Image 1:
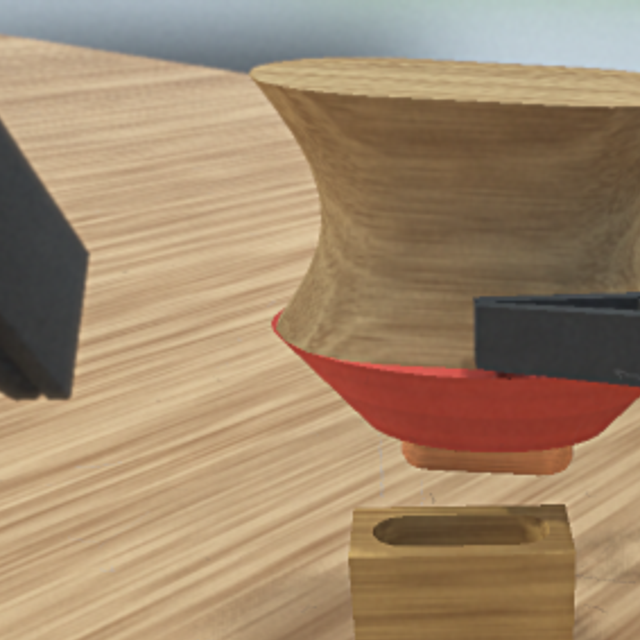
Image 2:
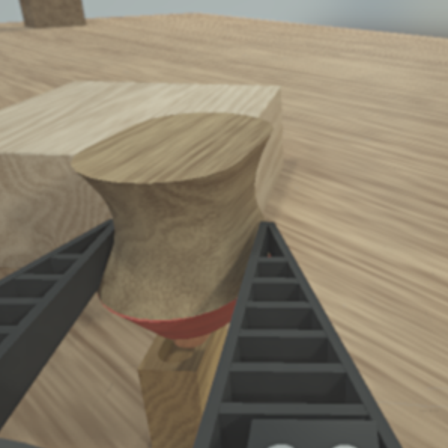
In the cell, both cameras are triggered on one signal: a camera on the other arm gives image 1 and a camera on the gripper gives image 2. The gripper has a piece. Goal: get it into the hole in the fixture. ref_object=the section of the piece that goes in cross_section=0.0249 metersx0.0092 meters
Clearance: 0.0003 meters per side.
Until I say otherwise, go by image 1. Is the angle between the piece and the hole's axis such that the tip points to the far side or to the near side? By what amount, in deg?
0°

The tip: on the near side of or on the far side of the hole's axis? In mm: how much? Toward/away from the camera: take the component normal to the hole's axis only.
7 mm to the far side

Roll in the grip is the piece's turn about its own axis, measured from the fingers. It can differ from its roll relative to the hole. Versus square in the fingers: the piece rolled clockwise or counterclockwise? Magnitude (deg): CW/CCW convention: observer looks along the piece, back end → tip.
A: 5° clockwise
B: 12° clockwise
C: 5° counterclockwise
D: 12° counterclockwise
B

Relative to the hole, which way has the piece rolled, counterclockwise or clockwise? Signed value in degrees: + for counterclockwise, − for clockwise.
-8

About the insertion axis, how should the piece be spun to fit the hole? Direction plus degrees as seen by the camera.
CCW 8°

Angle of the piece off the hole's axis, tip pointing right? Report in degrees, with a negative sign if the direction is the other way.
0
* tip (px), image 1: (487, 460)
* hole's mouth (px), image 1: (462, 529)
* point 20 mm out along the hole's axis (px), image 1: (458, 396)
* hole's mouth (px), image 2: (184, 334)
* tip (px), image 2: (202, 321)
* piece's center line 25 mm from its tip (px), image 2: (193, 239)
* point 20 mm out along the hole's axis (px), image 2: (176, 273)
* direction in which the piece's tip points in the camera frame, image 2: [-0.02, 0.89, 0.46]
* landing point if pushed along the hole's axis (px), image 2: (205, 344)
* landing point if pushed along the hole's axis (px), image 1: (488, 508)

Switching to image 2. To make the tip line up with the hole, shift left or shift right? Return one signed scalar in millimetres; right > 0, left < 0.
-5

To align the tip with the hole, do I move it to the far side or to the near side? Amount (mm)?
6 mm to the far side
